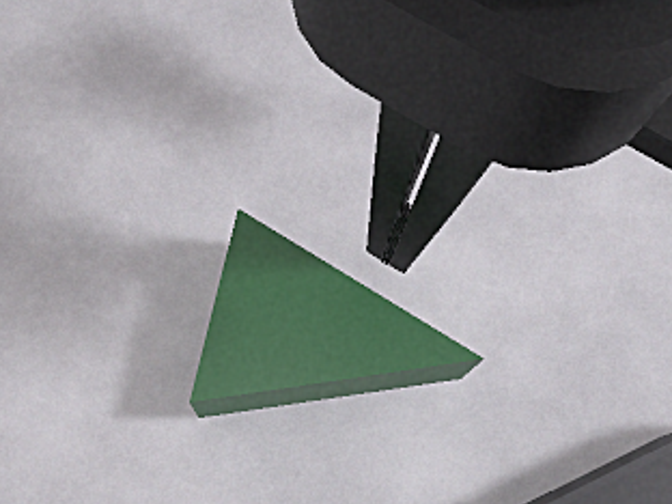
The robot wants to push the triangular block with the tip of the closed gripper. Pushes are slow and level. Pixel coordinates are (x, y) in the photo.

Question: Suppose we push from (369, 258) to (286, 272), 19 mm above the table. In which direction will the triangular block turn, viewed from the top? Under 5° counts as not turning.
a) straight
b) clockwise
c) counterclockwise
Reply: c
